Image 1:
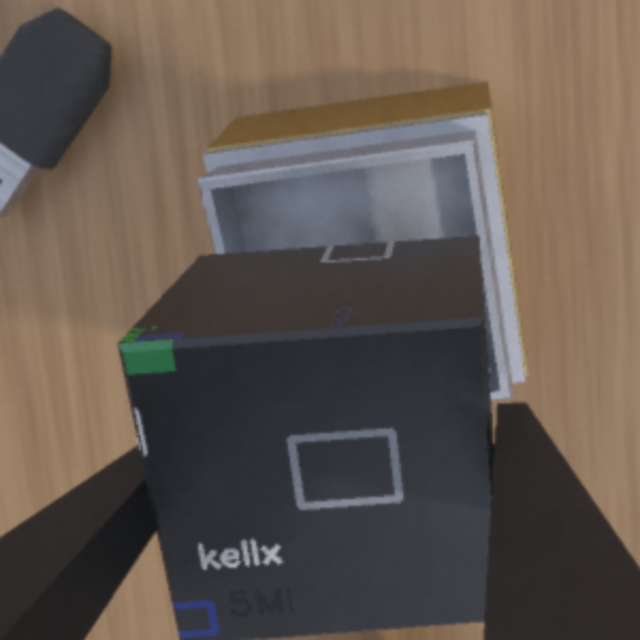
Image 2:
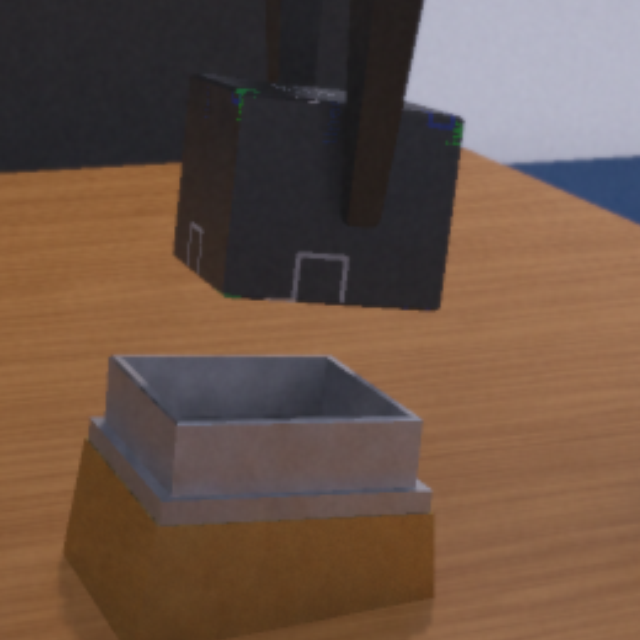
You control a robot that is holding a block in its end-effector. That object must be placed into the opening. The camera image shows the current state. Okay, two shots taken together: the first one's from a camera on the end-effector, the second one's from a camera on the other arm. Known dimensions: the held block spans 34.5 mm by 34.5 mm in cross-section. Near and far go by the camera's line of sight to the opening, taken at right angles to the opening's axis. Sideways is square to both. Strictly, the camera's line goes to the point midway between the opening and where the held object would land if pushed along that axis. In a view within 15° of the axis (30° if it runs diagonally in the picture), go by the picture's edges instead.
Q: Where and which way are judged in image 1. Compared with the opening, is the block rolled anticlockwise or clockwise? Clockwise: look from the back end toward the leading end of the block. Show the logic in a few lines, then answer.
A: Across its leading end, its midline runs from [228, 380] to [483, 361]
Matched to the opening, that would run from [230, 388] to [482, 352]
So it's rolled about 4° clockwise
=> clockwise
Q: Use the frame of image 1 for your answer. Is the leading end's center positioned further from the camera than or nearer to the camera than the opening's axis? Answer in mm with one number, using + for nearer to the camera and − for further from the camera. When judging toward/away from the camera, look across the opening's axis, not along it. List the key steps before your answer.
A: Image 1: leading end at [356, 370], opening at [360, 293]
Image 2: leading end at [301, 284], opening at [261, 385]
Let g be the gap along the axis, d the offset away from image 1's camera, and s the offset to the right in image 1
s ≈ 3.5 mm
In image 1 it looks 9.4 mm out along the axis: 0.32 g + 0.95 d - 0.04 s = 9.4
In image 2 it looks 16.7 mm out along the axis: 0.97 g - 0.05 d + 0.25 s = 16.7
Solving: g = 16.5 mm, d = 4.5 mm
=> -4.5
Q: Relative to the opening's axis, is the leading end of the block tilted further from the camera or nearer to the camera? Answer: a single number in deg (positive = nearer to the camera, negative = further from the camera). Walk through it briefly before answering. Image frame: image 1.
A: If it were straight, the block would be seen about 23° from end-on
It's seen about 24° from end-on
Its back end leans 24 - 23 = 1° further from the camera, so its leading end points nearer to the camera
=> 1
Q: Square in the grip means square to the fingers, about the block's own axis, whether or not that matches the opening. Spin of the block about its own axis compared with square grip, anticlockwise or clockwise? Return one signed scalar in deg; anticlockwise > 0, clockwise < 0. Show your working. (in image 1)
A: Across its leading end, its midline runs from [228, 380] to [483, 361]
Square in the fingers, that would run from [229, 382] to [483, 359]
So it's rolled about 1° clockwise
=> -1
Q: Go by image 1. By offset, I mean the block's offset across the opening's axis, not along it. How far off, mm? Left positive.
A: -3.5 mm
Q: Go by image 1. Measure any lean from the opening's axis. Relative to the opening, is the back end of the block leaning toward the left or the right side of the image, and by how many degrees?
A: Toward the right side, 2 degrees
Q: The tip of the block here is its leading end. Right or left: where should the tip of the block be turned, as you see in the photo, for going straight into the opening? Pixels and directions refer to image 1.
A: right
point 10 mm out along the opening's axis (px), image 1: [350, 315]
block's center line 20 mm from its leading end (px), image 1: [336, 444]
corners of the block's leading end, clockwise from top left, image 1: [207, 258], [474, 239], [491, 473], [247, 491]
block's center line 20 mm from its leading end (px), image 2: [316, 160]
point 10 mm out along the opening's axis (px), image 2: [266, 325]
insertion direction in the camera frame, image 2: [-0.12, 0.96, 0.24]
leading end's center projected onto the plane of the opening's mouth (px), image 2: [292, 384]
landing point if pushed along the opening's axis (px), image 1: [372, 328]
